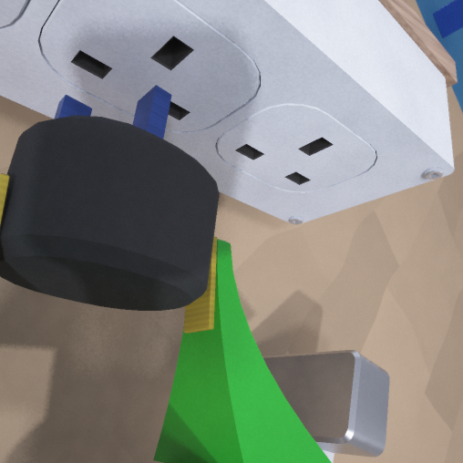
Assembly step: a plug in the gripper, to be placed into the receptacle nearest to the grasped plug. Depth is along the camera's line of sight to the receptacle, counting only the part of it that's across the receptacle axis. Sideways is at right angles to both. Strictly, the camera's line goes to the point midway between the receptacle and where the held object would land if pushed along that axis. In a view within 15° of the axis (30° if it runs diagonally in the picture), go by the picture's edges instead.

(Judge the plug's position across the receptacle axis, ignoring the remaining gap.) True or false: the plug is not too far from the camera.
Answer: False
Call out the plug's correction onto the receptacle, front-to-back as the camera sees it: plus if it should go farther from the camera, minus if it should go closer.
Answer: -4.7 mm
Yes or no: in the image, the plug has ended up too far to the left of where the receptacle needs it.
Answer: Yes
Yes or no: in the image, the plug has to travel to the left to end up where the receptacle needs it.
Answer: No
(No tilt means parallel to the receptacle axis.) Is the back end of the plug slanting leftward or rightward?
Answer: It slants leftward.
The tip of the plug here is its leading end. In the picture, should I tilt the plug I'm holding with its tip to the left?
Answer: Yes
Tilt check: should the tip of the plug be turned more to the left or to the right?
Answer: left
